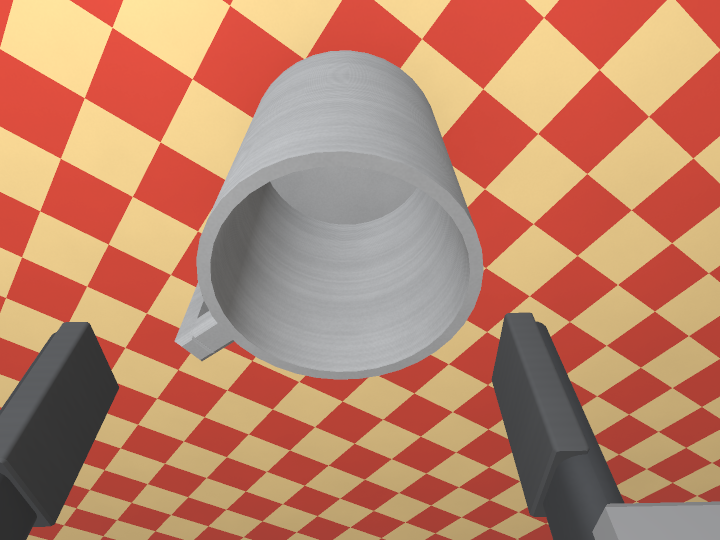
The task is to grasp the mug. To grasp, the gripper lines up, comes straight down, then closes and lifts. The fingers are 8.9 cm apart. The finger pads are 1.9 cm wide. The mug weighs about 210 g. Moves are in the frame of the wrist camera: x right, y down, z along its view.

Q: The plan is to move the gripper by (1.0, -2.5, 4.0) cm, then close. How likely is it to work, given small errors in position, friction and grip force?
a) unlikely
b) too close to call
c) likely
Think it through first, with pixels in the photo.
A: Open fingertips: (204, 250) and (493, 244)
Their height above the table: 6.6 cm
Way in: clear.
The fingers overlap it by 2.3 cm from their tips.
Width at the pads: 7.4 cm
Once gripped, the pads press on it head-on.
Weight: about 210 g
Center of mass: (329, 202), 0.9 cm horizontally from the middle of where it's gripped
The pads can hold that.
Answer: c
